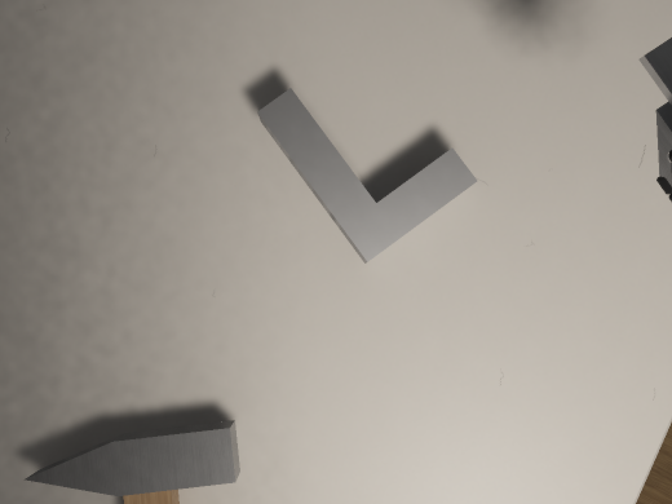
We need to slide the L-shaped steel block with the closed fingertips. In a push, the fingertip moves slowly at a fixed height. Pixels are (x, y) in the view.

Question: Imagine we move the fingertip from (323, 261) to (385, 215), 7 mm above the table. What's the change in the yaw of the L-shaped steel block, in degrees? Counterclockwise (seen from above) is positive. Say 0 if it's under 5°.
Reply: 20
